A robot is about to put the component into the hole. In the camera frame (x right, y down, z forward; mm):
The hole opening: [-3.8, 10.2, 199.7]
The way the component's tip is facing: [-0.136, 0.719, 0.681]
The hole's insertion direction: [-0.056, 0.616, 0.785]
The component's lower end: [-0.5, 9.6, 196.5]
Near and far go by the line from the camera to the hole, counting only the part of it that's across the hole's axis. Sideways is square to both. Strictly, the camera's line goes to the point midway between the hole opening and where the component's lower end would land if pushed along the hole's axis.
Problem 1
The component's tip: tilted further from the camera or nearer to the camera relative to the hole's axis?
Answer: nearer

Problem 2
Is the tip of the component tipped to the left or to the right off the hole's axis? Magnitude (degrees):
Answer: left, 4°

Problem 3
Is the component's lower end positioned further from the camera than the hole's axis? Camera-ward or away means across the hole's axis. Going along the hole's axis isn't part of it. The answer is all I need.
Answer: no

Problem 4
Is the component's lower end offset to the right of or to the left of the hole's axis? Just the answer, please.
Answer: right
